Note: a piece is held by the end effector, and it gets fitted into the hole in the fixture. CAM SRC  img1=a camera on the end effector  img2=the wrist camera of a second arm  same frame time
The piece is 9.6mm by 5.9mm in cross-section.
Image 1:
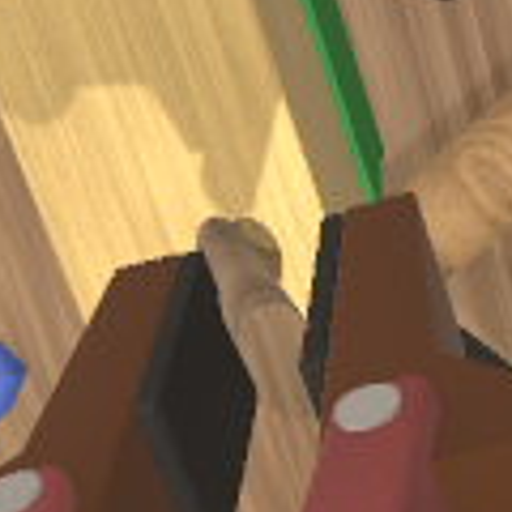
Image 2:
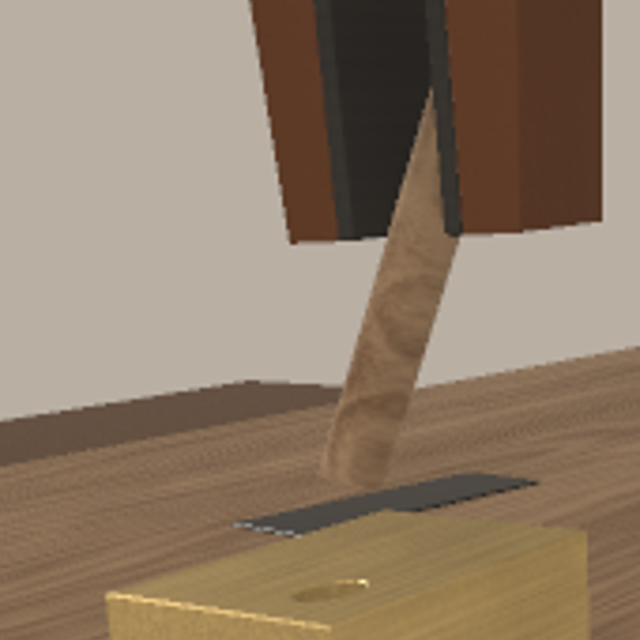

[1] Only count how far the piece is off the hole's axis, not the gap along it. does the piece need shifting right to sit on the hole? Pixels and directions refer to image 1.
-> yes
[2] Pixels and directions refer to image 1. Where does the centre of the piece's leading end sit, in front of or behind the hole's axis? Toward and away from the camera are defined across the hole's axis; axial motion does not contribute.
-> in front
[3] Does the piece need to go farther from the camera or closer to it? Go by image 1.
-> Farther from the camera, by 4.6 mm.
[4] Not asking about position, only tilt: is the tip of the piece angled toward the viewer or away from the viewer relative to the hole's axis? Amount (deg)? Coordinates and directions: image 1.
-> 18 degrees away
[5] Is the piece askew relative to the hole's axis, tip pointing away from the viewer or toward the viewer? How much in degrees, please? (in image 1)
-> 18 degrees away
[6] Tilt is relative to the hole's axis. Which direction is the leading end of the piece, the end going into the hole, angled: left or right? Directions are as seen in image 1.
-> left
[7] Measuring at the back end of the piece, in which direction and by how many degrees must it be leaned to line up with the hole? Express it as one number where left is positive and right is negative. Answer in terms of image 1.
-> +8°
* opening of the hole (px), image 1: [253, 257]
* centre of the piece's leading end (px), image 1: [224, 258]
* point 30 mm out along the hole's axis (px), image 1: [226, 387]
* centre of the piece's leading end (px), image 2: [351, 480]
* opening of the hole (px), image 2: [329, 590]
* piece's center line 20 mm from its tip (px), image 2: [404, 303]
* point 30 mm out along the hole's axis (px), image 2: [309, 310]
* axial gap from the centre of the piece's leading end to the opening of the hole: 11.3 mm
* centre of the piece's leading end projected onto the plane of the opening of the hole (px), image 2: [358, 579]
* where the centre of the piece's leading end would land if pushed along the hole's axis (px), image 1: [234, 216]
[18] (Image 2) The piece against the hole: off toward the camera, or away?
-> away
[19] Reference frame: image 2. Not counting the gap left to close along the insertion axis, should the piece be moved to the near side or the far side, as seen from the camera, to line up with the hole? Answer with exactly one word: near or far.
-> near
